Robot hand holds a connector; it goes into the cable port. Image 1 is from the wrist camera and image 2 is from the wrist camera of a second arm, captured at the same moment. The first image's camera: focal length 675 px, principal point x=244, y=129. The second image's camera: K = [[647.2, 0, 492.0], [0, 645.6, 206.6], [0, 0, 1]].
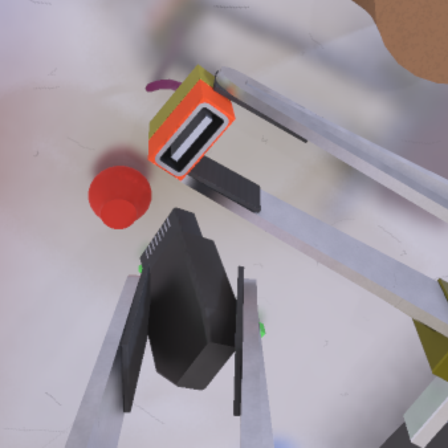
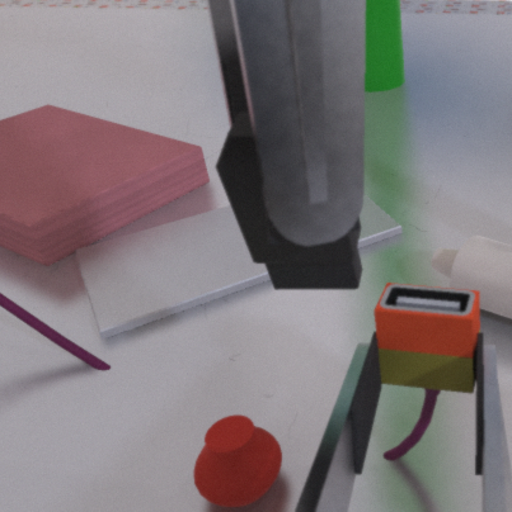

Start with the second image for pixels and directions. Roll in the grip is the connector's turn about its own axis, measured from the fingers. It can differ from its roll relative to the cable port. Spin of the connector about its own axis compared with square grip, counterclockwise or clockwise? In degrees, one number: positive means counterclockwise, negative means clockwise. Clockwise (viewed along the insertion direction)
-33

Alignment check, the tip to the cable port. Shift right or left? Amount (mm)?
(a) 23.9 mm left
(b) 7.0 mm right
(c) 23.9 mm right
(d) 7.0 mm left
c

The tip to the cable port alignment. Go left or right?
right

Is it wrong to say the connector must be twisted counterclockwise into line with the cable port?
Yes

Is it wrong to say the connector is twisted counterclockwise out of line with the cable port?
No

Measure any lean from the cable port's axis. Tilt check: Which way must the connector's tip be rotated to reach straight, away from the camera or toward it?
The tip must be rotated 13° toward the camera.

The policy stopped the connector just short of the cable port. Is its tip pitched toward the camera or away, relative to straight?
Its tip is pitched away from the camera.

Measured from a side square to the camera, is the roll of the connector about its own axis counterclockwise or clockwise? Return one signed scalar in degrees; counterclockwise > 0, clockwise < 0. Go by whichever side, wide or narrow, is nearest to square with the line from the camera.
-23

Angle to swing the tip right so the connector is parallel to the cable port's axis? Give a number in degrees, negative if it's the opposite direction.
-4

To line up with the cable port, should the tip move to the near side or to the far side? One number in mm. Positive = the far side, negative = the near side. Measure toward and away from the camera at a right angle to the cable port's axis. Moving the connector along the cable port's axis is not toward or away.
0.4

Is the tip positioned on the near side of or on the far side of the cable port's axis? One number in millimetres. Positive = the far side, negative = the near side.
-0.4

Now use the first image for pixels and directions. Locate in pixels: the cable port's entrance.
x=191, y=140

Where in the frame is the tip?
x=166, y=235

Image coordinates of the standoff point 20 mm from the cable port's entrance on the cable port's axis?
x=195, y=178

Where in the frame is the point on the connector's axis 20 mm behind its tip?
x=183, y=291

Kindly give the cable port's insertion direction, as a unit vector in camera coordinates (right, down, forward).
[-0.11, -0.43, 0.89]

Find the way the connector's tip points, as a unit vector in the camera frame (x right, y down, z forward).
[-0.29, -0.54, 0.79]

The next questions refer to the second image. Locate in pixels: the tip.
x=319, y=279

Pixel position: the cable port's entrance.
x=427, y=299

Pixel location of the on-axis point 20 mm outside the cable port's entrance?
x=423, y=227

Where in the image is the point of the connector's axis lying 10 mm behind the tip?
x=309, y=248

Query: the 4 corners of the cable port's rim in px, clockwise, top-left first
x=392, y=286, x=470, y=293, x=465, y=312, x=383, y=305

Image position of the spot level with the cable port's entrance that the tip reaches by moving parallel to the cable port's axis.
x=324, y=313

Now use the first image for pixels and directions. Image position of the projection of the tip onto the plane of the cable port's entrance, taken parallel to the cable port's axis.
x=166, y=215

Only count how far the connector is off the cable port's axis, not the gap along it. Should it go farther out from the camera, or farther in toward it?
Farther in toward the camera, 22.6 mm.
